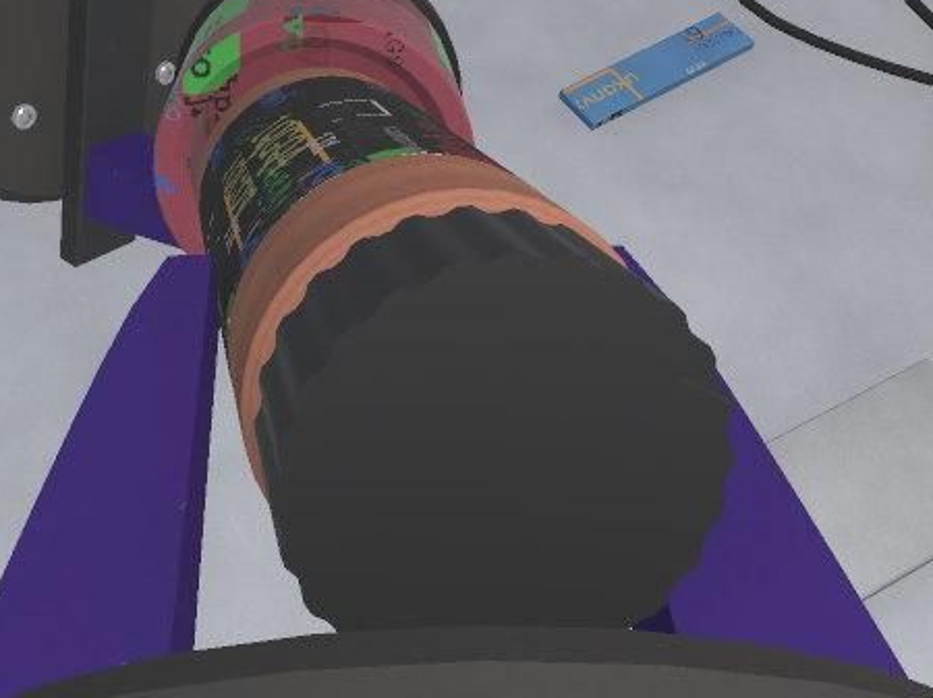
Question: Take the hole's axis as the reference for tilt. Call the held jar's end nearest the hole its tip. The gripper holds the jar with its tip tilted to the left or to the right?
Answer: The tip is tilted to the left.
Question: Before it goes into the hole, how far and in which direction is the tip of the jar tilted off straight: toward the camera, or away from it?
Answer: 10° away from the camera
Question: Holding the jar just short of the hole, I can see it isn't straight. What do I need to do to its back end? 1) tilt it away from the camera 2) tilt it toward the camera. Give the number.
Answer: 1
